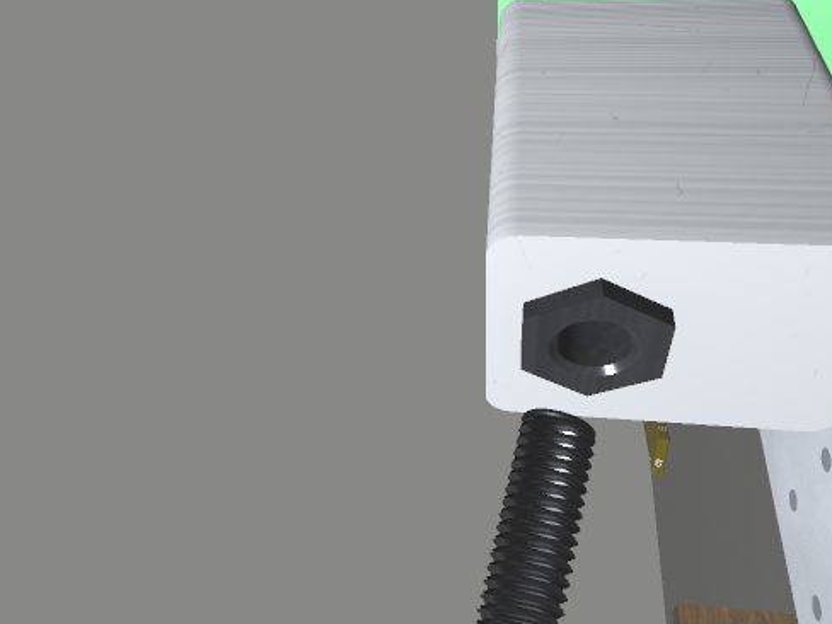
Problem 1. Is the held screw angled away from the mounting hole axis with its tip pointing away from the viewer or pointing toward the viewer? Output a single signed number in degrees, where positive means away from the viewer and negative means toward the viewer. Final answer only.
-10
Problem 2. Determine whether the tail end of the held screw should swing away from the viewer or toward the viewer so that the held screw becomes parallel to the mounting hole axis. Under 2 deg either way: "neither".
Toward
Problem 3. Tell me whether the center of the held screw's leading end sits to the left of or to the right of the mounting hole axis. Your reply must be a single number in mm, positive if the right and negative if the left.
-5.2
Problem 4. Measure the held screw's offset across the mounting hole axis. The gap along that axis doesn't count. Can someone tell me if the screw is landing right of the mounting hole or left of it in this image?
It's landing left of it.
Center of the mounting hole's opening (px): [594, 349]
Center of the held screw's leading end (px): [559, 423]
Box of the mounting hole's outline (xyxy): [555, 325, 634, 372]
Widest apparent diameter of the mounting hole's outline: 79 px
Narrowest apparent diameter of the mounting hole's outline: 47 px
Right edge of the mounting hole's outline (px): [634, 349]
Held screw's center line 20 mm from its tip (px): [526, 583]
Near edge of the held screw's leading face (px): [556, 409]
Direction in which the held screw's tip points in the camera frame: [0.31, -0.80, 0.52]
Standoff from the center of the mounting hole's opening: 11.8 mm
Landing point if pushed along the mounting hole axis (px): [556, 350]
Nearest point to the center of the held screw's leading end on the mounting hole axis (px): [599, 423]
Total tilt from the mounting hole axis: 16 deg
